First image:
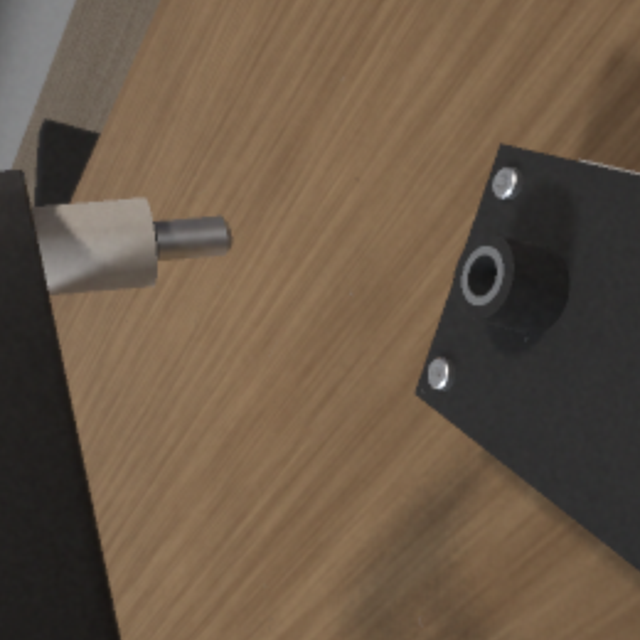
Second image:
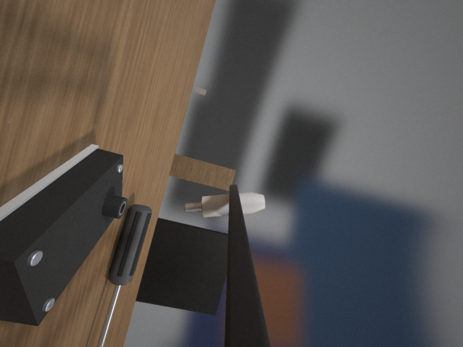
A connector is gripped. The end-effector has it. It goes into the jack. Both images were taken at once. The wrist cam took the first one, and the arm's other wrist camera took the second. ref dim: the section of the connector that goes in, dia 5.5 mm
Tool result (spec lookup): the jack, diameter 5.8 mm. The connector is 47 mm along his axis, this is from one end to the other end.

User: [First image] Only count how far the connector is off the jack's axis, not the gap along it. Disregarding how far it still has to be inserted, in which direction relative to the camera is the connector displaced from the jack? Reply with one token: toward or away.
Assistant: away
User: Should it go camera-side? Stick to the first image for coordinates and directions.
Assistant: Yes.
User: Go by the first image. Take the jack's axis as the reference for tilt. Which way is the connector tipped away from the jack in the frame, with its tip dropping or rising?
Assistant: rising
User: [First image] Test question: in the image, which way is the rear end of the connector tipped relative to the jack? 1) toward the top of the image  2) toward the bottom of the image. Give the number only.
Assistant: 2
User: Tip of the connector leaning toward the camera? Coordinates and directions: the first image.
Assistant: Yes
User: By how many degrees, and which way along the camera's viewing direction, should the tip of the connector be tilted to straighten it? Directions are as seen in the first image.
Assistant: 7° away from the camera
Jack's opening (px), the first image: (482, 275)
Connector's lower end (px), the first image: (228, 235)
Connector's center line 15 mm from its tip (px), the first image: (120, 244)
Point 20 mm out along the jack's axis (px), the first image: (345, 237)
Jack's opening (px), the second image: (122, 208)
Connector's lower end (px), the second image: (184, 208)
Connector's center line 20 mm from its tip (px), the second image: (218, 205)
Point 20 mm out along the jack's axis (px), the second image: (158, 216)
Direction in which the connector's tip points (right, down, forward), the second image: [-1.00, 0.09, 0.00]
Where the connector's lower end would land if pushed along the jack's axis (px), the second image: (128, 194)
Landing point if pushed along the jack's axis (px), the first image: (443, 293)
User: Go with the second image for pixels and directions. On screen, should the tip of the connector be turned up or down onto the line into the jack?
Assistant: up
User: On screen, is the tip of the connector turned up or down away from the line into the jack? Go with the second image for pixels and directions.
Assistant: down
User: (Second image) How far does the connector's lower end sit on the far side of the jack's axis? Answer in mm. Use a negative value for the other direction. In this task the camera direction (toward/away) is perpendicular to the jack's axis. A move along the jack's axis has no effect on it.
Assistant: 1
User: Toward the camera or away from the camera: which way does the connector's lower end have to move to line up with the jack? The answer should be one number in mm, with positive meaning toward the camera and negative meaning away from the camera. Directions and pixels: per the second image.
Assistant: 1
